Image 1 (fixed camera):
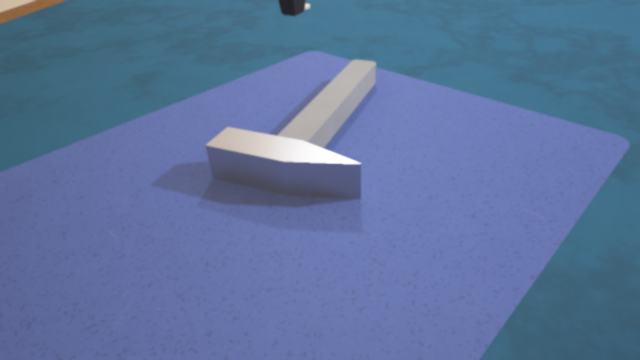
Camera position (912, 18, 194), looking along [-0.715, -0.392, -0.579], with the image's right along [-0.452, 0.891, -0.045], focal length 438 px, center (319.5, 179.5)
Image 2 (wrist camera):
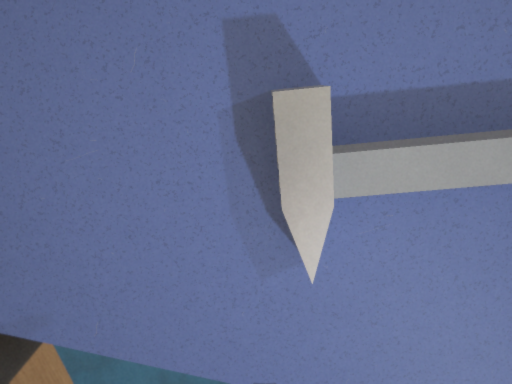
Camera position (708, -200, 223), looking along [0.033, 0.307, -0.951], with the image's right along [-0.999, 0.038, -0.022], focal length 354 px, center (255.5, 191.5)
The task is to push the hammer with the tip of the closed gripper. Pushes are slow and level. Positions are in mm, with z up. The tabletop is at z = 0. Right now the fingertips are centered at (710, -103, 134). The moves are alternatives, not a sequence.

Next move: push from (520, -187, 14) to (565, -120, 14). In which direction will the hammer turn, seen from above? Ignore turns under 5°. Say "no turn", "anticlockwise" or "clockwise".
clockwise

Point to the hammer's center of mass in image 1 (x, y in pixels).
(279, 156)

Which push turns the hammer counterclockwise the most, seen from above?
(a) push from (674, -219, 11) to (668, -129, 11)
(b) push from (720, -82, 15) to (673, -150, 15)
(b)

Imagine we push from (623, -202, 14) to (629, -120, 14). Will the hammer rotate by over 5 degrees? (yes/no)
yes
